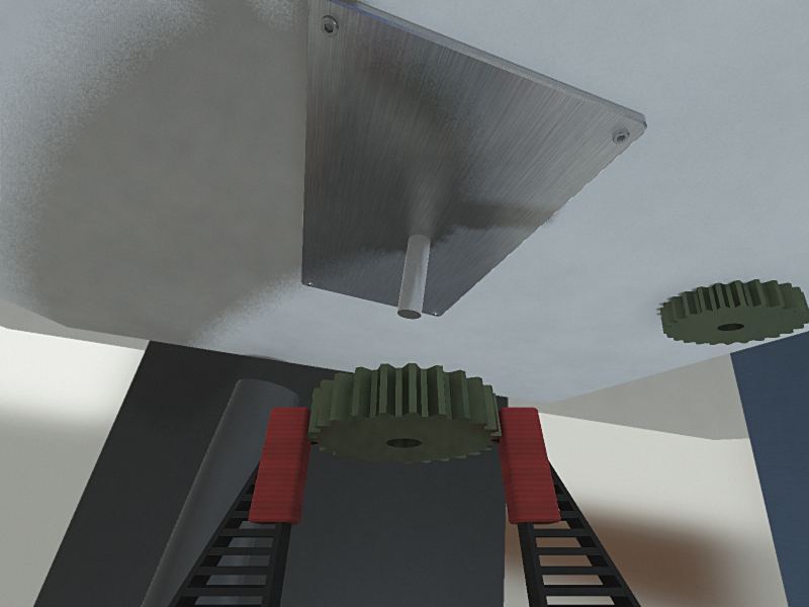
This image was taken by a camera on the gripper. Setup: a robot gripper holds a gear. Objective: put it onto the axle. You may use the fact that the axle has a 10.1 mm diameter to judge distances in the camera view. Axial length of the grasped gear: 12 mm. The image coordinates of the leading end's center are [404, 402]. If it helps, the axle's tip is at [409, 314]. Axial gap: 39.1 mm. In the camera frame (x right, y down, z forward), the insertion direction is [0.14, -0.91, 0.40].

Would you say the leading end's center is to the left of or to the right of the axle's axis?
right
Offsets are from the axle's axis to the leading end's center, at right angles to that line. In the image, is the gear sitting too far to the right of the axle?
Yes
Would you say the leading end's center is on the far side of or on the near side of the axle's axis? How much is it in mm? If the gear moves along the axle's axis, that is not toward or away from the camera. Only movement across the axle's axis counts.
near side, 25 mm
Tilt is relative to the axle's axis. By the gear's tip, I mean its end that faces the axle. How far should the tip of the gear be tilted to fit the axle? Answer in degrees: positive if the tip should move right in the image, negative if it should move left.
+7°
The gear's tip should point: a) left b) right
b
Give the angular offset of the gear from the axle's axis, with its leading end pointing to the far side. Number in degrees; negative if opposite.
12
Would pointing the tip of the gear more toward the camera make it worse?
No
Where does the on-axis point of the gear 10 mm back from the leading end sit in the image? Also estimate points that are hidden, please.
[404, 435]
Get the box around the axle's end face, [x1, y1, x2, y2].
[397, 309, 421, 319]
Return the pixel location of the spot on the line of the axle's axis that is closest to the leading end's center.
[395, 411]
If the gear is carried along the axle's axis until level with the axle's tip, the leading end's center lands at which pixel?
[419, 288]
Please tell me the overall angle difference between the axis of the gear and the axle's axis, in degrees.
14 deg
